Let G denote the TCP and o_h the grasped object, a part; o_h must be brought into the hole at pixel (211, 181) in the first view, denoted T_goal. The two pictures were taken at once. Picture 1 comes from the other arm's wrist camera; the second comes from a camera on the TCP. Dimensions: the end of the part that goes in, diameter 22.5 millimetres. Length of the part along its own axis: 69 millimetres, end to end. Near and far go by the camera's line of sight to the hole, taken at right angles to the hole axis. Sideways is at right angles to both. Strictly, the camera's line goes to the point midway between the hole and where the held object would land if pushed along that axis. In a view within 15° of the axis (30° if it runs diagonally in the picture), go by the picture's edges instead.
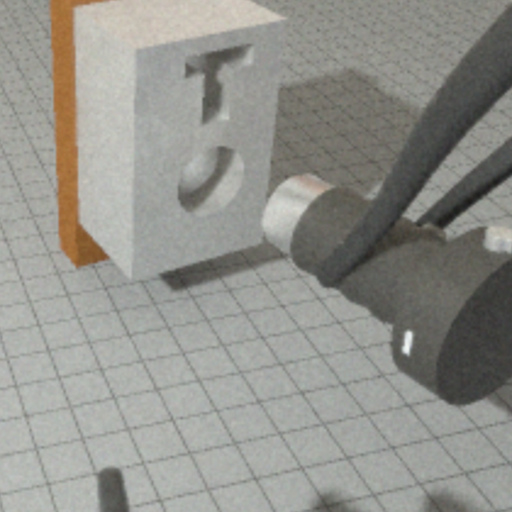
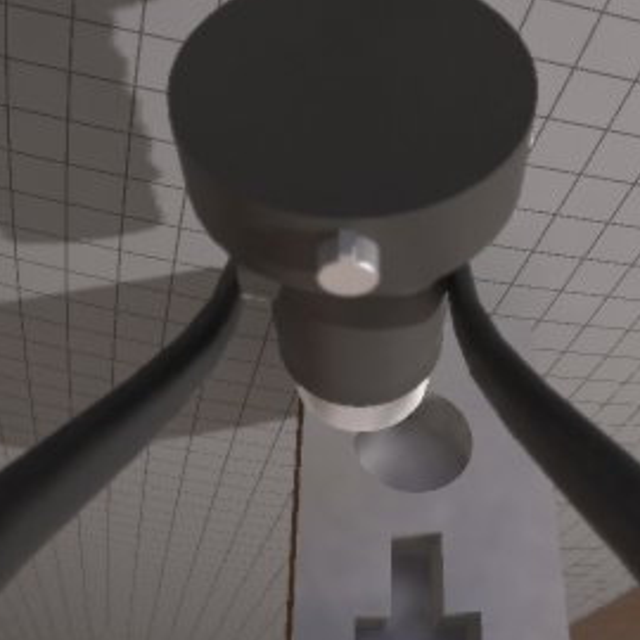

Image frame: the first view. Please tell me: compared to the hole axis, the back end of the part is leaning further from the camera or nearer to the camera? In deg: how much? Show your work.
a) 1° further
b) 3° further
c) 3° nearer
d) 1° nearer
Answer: If it were straight, the part would be seen about 48° from end-on
It's seen about 51° from end-on
Its back end leans 51 - 48 = 3° further from the camera, so its leading end points nearer to the camera
=> b
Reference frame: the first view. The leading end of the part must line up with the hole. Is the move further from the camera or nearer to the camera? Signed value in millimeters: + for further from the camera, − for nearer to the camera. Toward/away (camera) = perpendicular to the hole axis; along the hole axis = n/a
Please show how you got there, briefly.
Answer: The first view: leading end at [291, 209], hole at [211, 181]
The second view: leading end at [361, 375], hole at [413, 439]
Let g be the gap along the axis, d the offset away from the first view's camera, and s the offset downward in the first view
s ≈ -8.1 mm
In the first view it looks 22.6 mm out along the axis: 0.69 g + 0.73 d + 0.02 s = 22.6
In the second view it looks -11.6 mm across the axis (right is positive): -0.89 d + 0.46 s = -11.6
Solving: g = 23.6 mm, d = 8.8 mm
=> -8.8
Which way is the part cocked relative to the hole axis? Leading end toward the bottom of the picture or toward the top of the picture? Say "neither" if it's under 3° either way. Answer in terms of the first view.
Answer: down
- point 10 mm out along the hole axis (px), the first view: [229, 196]
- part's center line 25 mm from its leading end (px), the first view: [356, 247]
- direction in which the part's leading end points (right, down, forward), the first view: [-0.49, -0.43, 0.76]
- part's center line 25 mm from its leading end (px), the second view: [358, 296]
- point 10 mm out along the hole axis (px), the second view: [420, 415]
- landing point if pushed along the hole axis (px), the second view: [351, 435]
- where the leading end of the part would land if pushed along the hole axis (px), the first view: [244, 173]
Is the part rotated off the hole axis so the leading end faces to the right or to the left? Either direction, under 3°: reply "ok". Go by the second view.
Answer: right
